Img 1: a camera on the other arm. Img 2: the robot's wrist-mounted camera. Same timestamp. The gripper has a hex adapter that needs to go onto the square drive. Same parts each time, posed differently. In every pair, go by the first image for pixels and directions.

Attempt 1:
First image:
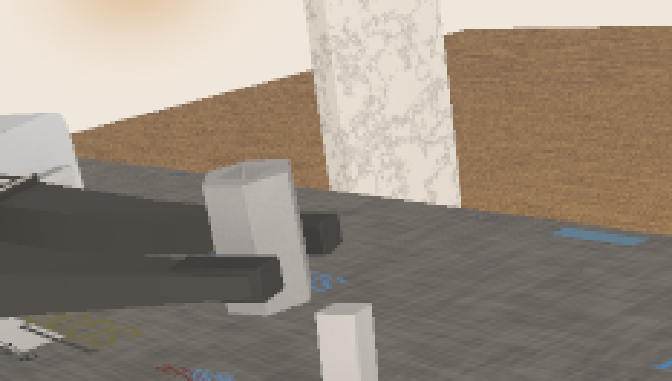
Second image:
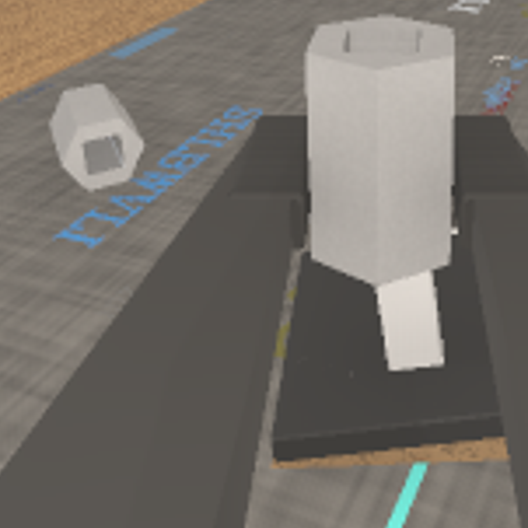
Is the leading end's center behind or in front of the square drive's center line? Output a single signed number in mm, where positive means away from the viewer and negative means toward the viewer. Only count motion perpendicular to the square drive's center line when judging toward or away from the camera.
10.6

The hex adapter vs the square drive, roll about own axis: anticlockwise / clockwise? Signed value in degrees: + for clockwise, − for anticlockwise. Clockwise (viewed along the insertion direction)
4

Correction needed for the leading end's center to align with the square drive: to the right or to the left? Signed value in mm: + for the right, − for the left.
16.0

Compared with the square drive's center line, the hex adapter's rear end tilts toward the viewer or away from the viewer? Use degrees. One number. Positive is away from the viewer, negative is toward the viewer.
-7
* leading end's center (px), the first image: [270, 299]
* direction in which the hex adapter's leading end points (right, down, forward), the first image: [0.17, 0.91, 0.38]

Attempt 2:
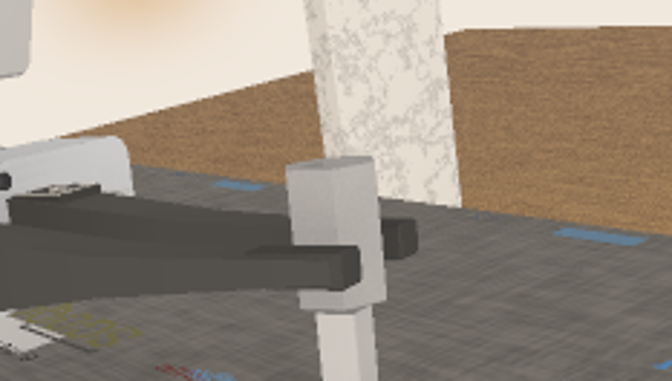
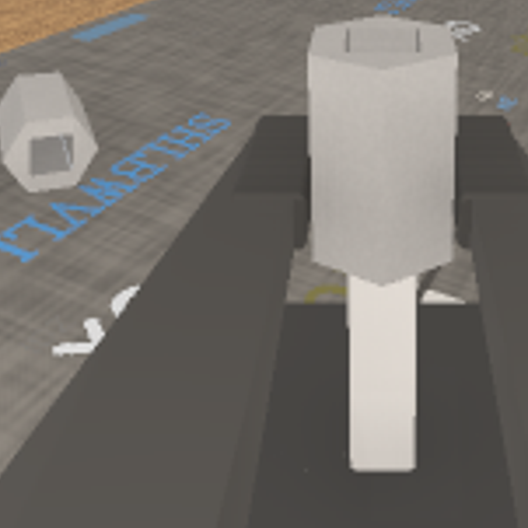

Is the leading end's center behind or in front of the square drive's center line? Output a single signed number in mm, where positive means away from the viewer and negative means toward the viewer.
0.0

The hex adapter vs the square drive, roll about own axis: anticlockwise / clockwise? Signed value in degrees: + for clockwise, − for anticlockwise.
0

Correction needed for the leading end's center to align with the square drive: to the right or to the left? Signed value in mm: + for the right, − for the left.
0.0

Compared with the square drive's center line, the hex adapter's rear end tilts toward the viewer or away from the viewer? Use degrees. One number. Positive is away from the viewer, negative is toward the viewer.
0
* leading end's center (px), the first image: [342, 299]
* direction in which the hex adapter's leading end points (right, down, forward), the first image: [0.11, 0.96, 0.27]

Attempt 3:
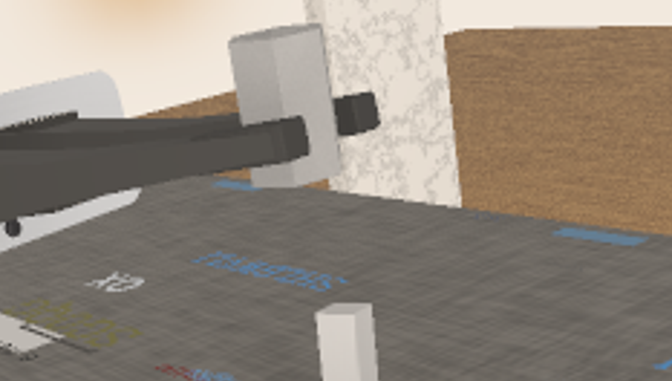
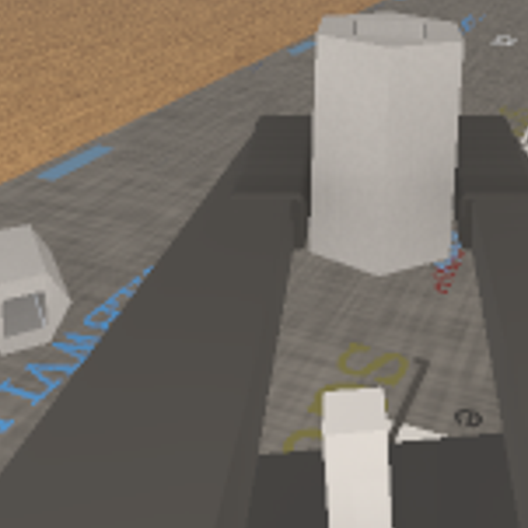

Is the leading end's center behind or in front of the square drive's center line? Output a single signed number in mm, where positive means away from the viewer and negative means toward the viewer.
-2.0

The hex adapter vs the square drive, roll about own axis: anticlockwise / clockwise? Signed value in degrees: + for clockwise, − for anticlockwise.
4

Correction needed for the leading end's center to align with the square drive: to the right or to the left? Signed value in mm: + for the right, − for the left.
6.8

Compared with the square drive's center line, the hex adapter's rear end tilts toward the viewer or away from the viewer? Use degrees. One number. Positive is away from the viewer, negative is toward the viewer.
-5
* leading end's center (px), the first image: [298, 175]
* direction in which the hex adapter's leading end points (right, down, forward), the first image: [0.16, 0.93, 0.34]
